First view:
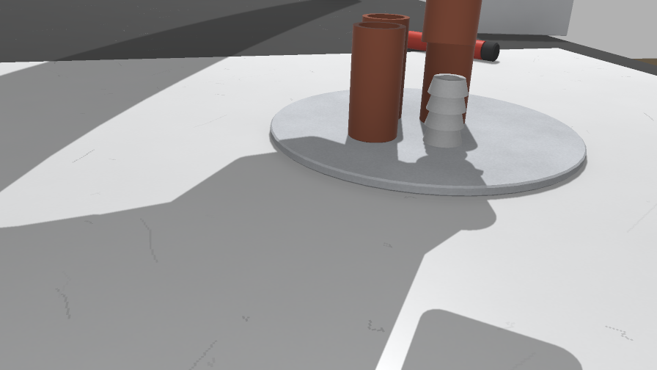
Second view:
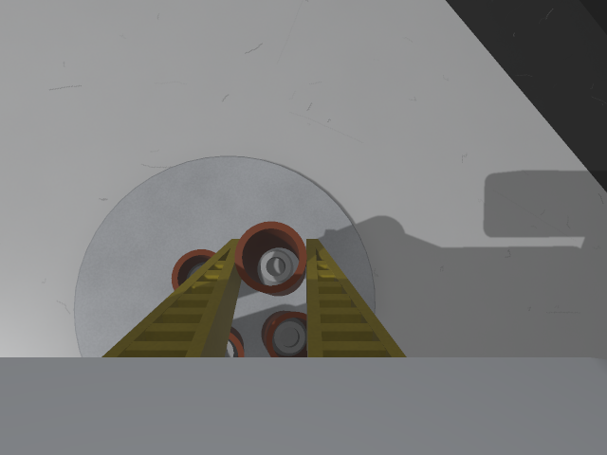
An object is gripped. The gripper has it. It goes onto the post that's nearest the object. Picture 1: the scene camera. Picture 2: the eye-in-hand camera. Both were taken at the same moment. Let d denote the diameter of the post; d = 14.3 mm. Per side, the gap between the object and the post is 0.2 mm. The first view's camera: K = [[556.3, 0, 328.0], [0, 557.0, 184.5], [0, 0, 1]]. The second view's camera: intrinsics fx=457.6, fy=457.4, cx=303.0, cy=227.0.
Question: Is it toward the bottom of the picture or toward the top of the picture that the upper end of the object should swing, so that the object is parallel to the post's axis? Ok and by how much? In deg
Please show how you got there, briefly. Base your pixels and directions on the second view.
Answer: Lower end at [278, 269]
30 mm back along its center line: [273, 260]
If it were straight, that would be at [287, 260]
The difference has a component of 0.2 px toward the bottom of the picture
At about 3.58 px/mm, that's 0.2 / 3.58 = 0.1 mm
Its upper end leans asin(0.1 / 30) = 0° that way
Final answer: 0°
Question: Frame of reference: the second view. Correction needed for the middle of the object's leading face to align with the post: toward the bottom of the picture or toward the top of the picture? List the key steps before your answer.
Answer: Lower end at [278, 269], post at [275, 266]
Gap along the axis ≈ 11.4 mm
Pushed straight on, it lands at [276, 271]
Its miss has a component of 5.1 px toward the bottom of the picture
Scale that way ≈ 2.72 px/mm
Offset = 5.1 / 2.72 = 1.9 mm
Final answer: up
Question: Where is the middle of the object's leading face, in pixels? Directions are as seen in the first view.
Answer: [448, 43]
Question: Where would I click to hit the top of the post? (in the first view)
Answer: [449, 77]
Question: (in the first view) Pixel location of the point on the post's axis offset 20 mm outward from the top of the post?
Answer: [456, 18]
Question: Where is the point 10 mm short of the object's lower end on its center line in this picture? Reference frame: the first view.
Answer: [452, 13]
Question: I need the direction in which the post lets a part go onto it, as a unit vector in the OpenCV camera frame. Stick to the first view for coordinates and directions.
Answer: [-0.03, 0.91, 0.40]
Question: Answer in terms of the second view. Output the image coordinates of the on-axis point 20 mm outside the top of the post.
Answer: [280, 261]
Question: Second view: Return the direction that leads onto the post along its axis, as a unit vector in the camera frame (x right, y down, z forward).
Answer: [-0.13, 0.17, 0.98]
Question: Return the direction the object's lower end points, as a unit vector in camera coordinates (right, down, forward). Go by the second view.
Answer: [0.00, 0.17, 0.99]
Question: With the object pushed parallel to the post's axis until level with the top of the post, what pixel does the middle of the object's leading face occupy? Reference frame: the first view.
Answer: [444, 76]
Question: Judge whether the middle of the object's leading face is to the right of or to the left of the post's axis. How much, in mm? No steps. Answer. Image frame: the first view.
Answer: left, 1.9 mm
